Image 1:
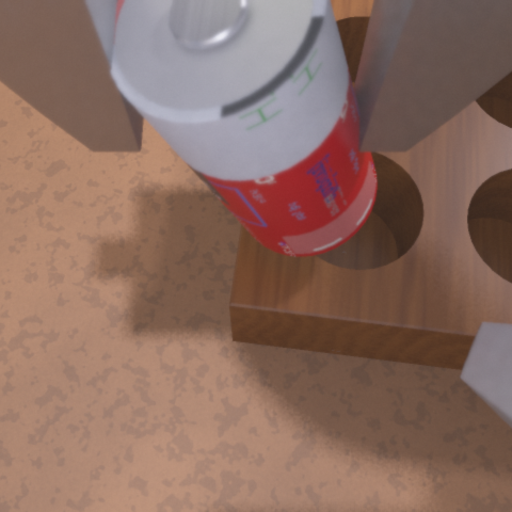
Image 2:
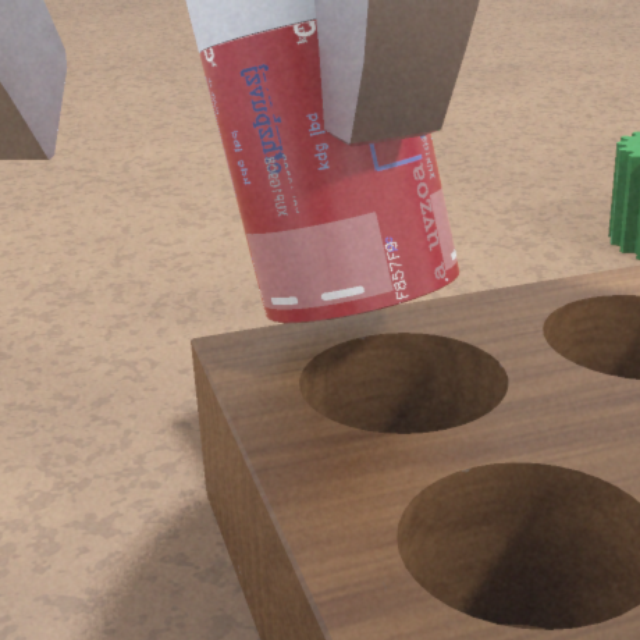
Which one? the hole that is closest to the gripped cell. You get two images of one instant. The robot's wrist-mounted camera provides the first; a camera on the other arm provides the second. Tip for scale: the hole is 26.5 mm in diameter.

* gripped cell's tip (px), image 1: (305, 189)
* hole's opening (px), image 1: (355, 206)
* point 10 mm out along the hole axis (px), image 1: (364, 181)
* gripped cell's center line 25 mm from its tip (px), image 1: (269, 124)
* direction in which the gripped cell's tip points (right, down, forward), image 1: [0.29, 0.29, 0.91]
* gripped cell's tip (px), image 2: (363, 295)
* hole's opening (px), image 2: (403, 378)
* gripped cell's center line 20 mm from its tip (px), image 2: (328, 144)
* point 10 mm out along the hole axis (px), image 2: (403, 307)
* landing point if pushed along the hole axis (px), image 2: (364, 346)
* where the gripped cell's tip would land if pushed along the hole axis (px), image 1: (302, 208)

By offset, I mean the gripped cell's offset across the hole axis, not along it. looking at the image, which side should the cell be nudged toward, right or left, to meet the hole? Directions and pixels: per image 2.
right

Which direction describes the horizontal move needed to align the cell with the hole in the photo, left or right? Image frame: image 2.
Right

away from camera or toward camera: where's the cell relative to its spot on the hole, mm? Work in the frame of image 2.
away from camera, 9.1 mm

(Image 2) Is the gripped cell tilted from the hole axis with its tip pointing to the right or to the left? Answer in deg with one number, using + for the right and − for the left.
12

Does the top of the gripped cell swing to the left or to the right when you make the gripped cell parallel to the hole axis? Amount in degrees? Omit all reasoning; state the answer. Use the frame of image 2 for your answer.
12° right

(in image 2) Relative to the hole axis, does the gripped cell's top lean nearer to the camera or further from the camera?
further

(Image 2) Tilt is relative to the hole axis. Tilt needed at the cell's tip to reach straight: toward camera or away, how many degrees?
Away, 13°

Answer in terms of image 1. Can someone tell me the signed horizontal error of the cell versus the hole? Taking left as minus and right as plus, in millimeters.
-9.9 mm

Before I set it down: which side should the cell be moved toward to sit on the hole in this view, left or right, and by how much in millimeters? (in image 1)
Right, 9.9 millimeters

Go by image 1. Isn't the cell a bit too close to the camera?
Yes

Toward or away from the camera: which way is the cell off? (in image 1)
Toward the camera
